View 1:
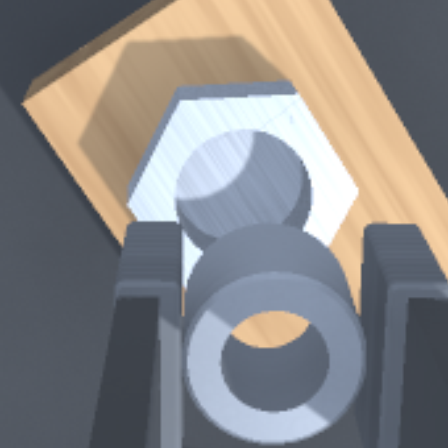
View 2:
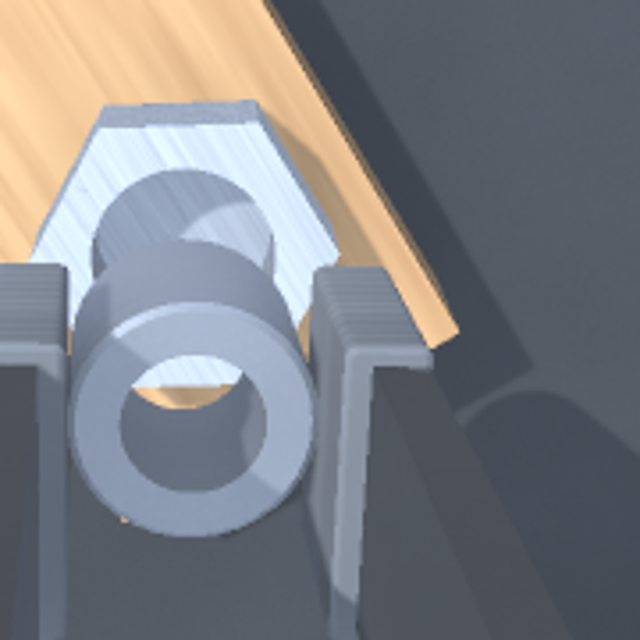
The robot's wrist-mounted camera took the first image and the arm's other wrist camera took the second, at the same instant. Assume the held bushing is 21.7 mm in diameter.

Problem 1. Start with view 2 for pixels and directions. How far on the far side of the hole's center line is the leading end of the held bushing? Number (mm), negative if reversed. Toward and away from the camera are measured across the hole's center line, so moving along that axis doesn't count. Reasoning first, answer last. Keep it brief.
View 2: leading end at (182, 347), hole at (183, 259)
View 1: leading end at (267, 302), hole at (243, 197)
Let g be the gap along the axis, d the offset away from view 2's camera, and s the offset to the right in view 2
s ≈ 0.1 mm
In view 2 it looks 8.5 mm out along the axis: 0.28 g + 0.96 d = 8.5
In view 1 it looks 14.0 mm out along the axis: 0.25 g - 0.92 d - 0.28 s = 14.0
Solving: g = 42.8 mm, d = -3.6 mm
So: -3.6

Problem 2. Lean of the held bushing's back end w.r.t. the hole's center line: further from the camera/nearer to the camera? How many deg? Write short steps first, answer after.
Leading end at (182, 347)
20 mm back along its center line: (193, 421)
If it were straight, that would be at (181, 424)
The difference has a component of 2.9 px nearer to the camera
At about 10.77 px/mm, that's 2.9 / 10.77 = 0.3 mm
Its back end leans asin(0.3 / 20) = 1° that way, so its leading end points further from the camera
So: Nearer, 1°
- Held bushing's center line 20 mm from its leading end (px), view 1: (274, 359)
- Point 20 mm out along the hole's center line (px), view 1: (254, 231)
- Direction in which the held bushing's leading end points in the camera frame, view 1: [-0.02, -0.36, 0.93]
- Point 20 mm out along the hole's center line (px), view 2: (182, 311)
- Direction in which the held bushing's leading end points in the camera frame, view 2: [-0.02, -0.36, 0.93]
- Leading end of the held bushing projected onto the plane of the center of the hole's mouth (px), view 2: (184, 230)
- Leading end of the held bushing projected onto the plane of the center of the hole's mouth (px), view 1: (243, 219)

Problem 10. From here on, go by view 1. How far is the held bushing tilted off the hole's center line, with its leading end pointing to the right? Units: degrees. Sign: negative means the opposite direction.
3

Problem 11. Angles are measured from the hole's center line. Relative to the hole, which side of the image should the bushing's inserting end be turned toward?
Left

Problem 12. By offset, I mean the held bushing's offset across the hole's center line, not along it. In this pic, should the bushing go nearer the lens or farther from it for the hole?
Nearer

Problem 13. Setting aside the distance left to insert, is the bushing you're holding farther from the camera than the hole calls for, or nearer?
Farther
